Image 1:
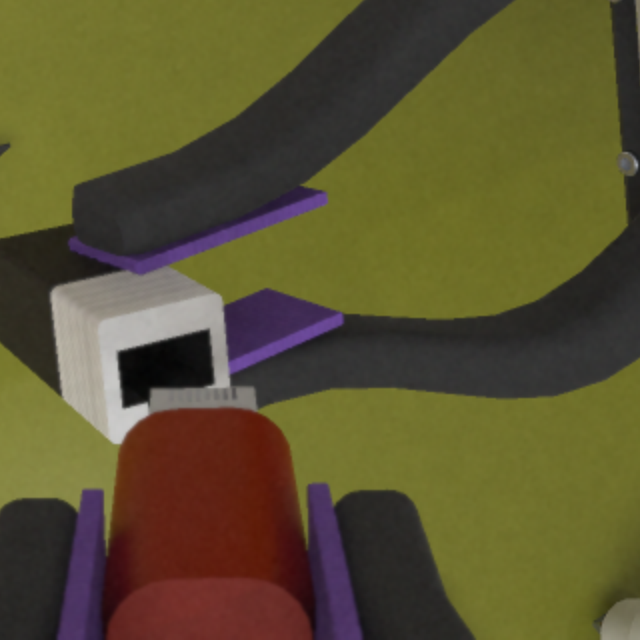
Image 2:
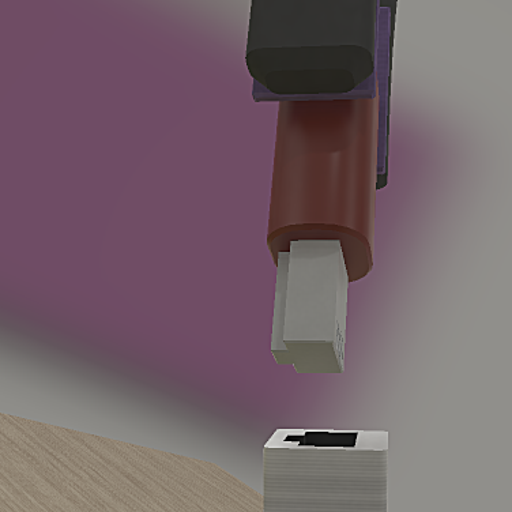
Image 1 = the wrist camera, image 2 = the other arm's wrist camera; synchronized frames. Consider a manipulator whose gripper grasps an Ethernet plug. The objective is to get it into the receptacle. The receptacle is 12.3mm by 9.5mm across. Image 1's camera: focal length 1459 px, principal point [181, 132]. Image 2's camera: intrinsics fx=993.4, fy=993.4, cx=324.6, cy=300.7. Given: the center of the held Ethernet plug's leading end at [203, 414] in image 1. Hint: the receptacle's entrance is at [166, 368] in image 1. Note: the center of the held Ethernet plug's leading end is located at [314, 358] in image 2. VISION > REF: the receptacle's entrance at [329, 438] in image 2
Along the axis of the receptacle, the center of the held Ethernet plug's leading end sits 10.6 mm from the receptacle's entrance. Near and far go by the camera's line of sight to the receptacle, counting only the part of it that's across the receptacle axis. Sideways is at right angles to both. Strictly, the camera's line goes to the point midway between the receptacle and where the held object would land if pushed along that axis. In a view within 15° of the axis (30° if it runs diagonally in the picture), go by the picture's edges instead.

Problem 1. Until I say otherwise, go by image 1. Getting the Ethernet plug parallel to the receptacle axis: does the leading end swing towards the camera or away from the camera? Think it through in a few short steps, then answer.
Leading end at [203, 414]
30 mm back along its center line: [206, 538]
If it were straight, that would be at [341, 516]
The difference has a component of 80.3 px towards the camera
At about 8.67 px/mm, that's 80.3 / 8.67 = 9.3 mm
Its back end leans asin(9.3 / 30) = 18° that way, so its leading end points away from the camera
So: towards

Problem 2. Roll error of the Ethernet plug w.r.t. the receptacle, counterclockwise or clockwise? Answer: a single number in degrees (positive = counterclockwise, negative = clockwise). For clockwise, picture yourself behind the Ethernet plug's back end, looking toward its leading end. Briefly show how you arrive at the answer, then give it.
Across its leading end, its midline runs from [152, 416] to [254, 413]
Matched to the receptacle, that would run from [152, 419] to [254, 410]
So it's rolled about 4° clockwise
So: -4

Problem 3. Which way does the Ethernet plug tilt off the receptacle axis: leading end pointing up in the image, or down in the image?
up
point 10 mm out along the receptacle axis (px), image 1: [203, 394]
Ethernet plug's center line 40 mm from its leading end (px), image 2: [329, 109]
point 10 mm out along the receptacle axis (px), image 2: [330, 363]
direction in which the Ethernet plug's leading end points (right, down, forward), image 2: [-0.05, 0.91, -0.41]
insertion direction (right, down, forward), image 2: [-0.01, 1.00, 0.02]
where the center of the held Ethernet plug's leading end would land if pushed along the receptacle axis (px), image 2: [313, 438]
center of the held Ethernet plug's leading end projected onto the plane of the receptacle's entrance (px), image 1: [164, 386]
